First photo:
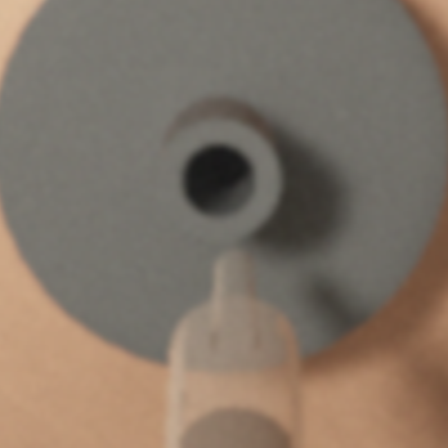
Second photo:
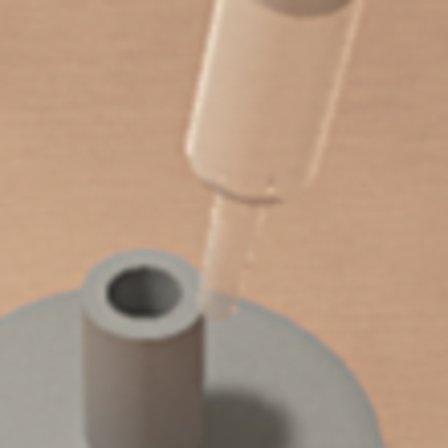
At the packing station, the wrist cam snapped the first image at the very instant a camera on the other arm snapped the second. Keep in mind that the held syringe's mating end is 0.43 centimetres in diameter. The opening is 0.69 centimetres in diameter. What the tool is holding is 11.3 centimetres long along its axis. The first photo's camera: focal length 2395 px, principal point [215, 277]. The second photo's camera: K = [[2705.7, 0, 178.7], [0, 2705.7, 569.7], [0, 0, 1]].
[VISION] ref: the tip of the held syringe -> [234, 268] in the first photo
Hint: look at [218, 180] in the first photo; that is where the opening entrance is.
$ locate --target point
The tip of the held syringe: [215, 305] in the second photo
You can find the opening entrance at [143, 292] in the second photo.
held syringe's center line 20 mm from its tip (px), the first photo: [234, 353]
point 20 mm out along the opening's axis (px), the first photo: [217, 215]
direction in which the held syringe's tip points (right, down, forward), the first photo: [0.01, -0.36, 0.93]
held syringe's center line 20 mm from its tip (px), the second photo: [251, 157]
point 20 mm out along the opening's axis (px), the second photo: [144, 122]
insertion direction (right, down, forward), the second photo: [-0.01, 0.63, 0.78]
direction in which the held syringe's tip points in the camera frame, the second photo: [-0.13, 0.52, 0.84]
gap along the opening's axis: 3.0 mm
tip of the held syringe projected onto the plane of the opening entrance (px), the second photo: [215, 329]
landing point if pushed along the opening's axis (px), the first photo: [234, 262]
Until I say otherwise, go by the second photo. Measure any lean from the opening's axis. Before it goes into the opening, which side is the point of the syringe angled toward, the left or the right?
It's angled toward the left.
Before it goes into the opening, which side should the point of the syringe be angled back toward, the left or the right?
It should be angled back toward the right.
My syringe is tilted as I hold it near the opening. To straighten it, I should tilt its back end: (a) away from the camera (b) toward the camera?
a
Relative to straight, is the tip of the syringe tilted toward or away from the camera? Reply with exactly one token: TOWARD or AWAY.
AWAY
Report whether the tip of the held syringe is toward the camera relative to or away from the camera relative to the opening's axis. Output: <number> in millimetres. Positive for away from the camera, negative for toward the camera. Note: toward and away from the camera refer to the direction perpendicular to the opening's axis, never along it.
-4.4
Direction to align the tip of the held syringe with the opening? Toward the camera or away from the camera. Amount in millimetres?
4.4 mm away
